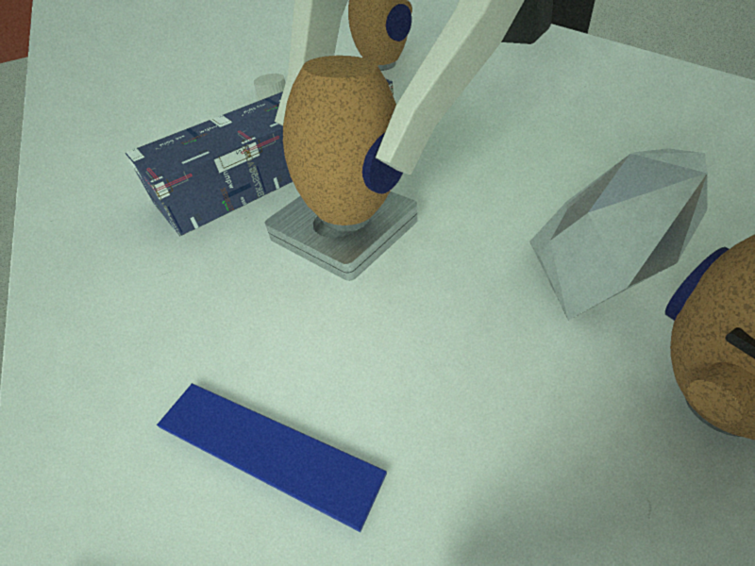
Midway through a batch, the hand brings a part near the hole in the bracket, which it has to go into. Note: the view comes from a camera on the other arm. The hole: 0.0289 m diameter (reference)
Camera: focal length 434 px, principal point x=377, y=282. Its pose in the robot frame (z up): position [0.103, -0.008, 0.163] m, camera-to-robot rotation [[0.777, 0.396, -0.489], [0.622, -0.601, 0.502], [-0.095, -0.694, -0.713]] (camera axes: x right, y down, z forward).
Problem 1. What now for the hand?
Swing the part's upper end 7° left and 2° to the near side, pivoting on its tip. Shift the part 4.6 mm left and 3.9 mm to the far side. Then slide it straight in.

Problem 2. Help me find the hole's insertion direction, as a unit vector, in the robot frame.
[0.00, 0.00, -1.00]

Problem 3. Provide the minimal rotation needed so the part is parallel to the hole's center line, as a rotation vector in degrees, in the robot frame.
[7, -3, 0]

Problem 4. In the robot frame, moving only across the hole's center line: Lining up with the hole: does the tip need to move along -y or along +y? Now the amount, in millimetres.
0.9 mm -y

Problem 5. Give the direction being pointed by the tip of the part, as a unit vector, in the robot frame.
[-0.05, -0.12, -0.99]

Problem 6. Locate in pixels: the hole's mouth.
x=337, y=220

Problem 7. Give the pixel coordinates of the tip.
x=345, y=218

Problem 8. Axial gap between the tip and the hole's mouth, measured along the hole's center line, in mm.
3.7 mm

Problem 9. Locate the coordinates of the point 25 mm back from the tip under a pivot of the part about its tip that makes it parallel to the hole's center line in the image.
x=338, y=179

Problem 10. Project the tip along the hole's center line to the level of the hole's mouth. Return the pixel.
x=346, y=223

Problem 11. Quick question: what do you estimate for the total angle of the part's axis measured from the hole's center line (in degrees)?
7
